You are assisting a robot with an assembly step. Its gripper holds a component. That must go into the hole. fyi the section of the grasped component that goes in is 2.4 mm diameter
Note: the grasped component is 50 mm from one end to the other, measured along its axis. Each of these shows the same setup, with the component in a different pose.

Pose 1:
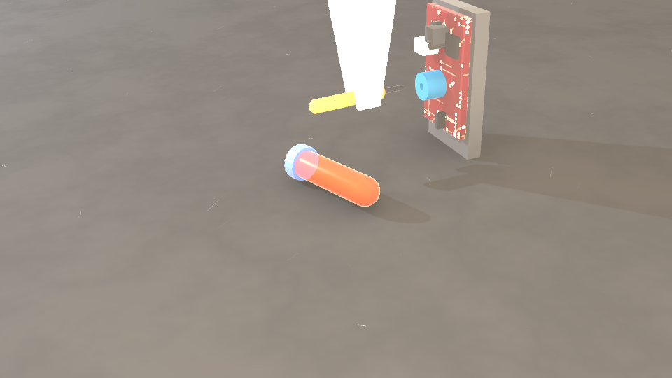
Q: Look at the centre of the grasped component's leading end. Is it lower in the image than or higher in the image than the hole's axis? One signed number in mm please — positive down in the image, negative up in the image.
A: -1.5
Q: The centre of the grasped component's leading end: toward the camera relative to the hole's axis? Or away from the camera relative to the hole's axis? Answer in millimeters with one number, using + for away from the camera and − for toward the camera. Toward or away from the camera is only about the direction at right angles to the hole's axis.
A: 2.1
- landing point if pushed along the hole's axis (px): [419, 84]
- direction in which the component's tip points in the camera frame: [0.91, -0.24, 0.34]
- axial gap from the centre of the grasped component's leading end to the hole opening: 6.4 mm

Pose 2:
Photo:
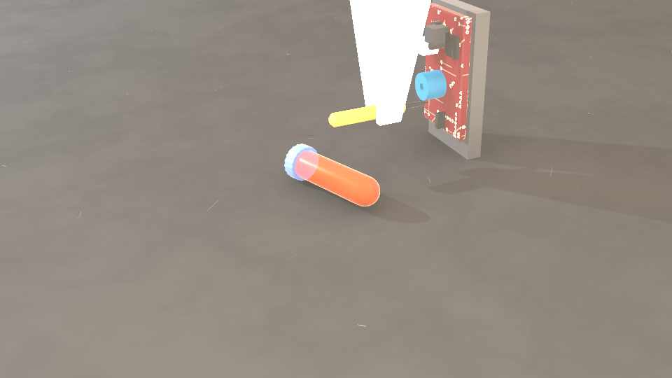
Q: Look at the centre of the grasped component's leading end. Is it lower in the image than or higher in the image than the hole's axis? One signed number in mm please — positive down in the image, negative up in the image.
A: 7.6
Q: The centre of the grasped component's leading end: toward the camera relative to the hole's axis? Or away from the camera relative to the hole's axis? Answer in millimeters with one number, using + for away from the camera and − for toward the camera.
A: -4.9
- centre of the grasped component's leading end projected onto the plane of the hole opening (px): [429, 101]
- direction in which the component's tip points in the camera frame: [0.92, -0.21, 0.33]
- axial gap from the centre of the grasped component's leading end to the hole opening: 0.5 mm

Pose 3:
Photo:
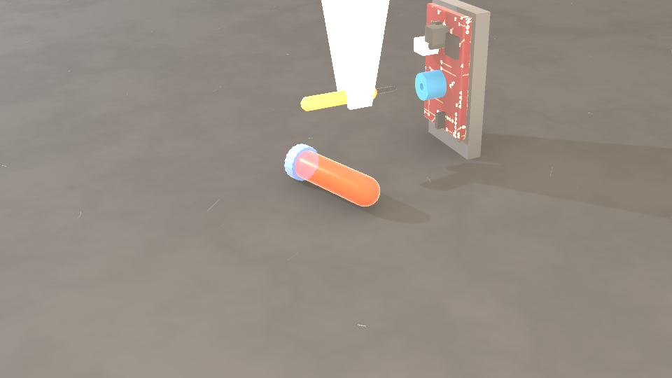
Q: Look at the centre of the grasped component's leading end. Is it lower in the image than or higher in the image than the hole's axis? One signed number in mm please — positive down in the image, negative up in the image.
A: -1.6
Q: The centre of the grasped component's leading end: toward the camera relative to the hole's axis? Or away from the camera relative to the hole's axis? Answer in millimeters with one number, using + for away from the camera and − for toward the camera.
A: 5.4
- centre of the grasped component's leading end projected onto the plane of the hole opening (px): [415, 84]
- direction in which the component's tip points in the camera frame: [0.90, -0.21, 0.37]
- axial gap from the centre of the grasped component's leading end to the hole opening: 9.4 mm

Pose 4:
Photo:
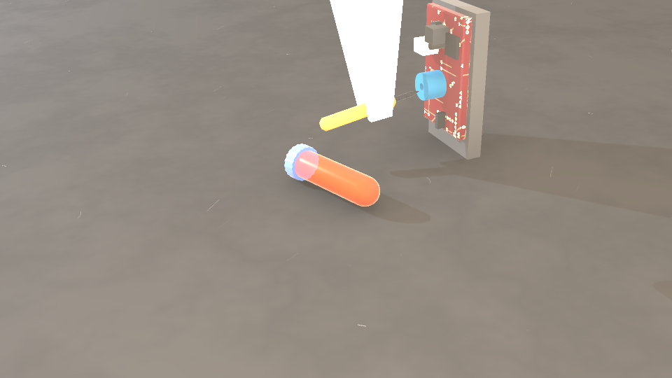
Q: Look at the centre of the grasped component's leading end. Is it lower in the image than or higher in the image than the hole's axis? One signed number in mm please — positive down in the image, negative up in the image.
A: 1.8
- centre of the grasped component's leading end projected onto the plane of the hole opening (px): [422, 90]
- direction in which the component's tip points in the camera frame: [0.93, -0.34, 0.13]
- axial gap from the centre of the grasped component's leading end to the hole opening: 1.8 mm

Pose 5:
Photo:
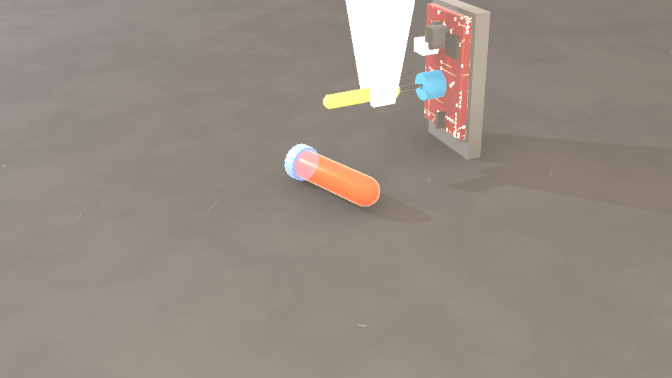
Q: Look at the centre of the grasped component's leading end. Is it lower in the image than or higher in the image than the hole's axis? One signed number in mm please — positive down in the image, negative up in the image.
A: -0.7
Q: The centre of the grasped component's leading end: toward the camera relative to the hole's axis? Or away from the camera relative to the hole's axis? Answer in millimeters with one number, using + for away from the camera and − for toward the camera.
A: -2.3
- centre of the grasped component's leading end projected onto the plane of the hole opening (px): [423, 84]
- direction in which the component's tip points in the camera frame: [0.92, -0.21, 0.32]
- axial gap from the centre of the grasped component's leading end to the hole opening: 0.4 mm

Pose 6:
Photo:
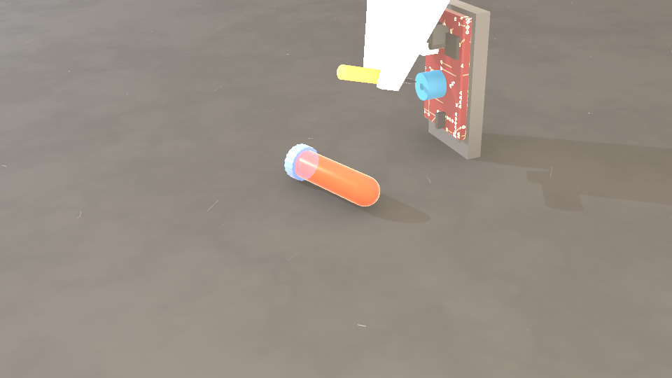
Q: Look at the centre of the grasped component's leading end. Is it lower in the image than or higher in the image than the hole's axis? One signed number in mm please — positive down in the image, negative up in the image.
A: -2.7
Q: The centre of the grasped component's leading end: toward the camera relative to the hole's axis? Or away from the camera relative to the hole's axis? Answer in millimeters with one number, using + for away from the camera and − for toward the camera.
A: 1.5
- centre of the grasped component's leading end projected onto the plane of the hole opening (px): [419, 81]
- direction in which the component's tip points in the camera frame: [0.74, -0.02, 0.68]
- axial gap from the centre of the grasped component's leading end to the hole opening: 1.6 mm

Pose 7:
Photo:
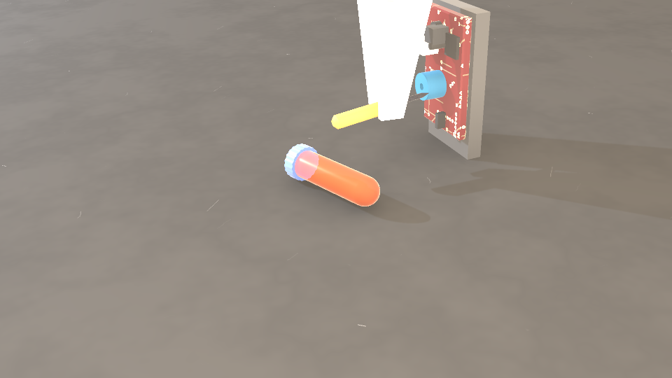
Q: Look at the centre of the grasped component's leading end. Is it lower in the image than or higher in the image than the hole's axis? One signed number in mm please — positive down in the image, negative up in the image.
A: 3.5
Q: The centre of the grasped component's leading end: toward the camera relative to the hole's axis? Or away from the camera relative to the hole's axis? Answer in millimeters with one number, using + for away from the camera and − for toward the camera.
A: -6.3
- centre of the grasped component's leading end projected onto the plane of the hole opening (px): [428, 93]
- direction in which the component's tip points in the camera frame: [0.89, -0.31, 0.33]
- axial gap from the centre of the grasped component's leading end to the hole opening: 0.2 mm
